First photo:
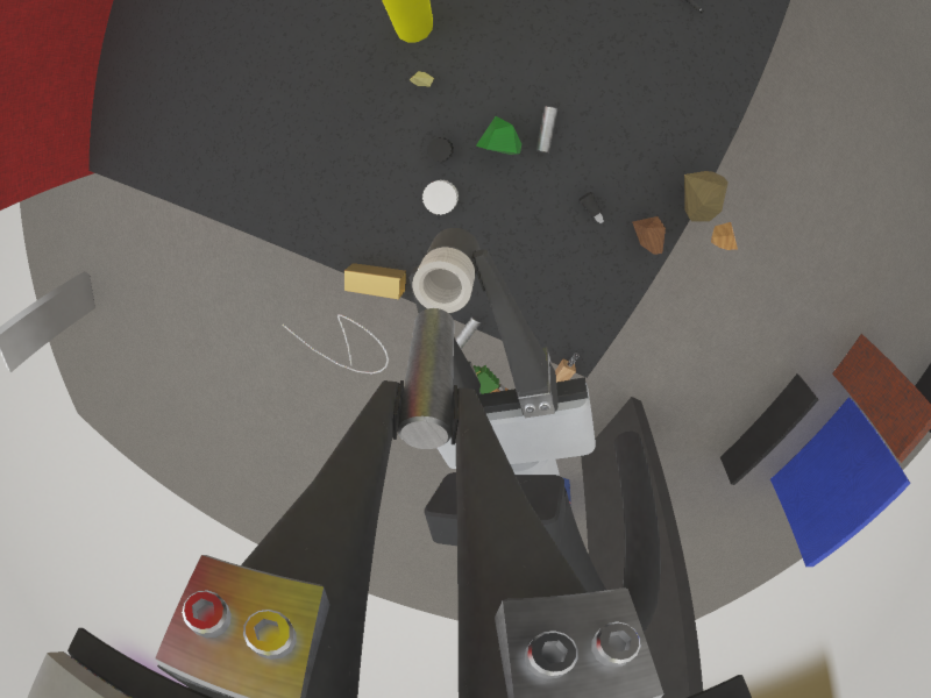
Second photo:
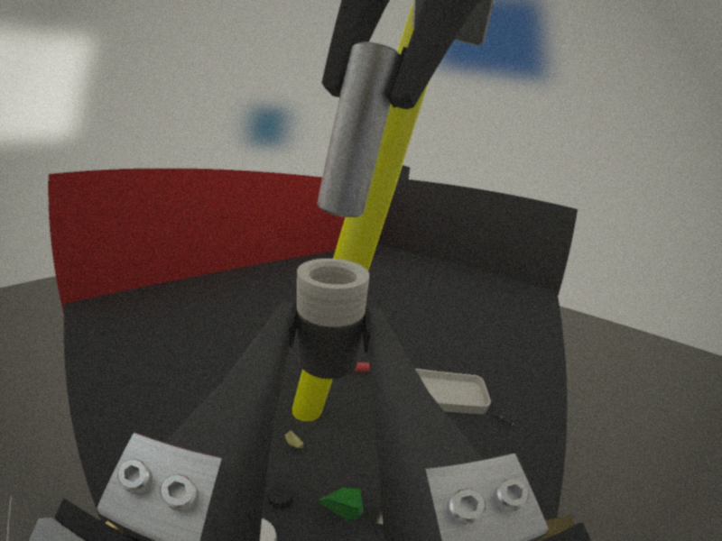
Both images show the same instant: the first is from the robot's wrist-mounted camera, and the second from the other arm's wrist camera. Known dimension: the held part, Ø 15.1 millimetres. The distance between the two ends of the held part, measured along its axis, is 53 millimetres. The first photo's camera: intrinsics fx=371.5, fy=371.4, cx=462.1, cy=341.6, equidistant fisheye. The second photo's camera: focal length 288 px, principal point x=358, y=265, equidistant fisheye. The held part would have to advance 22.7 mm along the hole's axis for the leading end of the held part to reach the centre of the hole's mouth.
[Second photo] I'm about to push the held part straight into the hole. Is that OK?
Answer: Not yet. Swing the held part's tail end 7° left and 4° away from the camera, pivoting on its leading end. Move the held part 2.6 mm away from the camera. Then slide it straight in.
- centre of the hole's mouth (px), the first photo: x=441, y=288
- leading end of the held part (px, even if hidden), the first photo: x=434, y=323
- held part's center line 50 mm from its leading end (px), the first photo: x=424, y=428
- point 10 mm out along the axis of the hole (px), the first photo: x=437, y=300
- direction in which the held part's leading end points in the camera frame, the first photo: [0.00, -0.63, 0.78]
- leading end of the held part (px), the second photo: x=339, y=210
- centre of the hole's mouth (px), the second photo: x=333, y=271
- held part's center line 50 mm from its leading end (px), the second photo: x=375, y=57
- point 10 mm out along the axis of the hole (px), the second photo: x=335, y=245
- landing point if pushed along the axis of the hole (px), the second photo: x=334, y=274
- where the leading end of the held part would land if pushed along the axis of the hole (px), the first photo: x=444, y=292
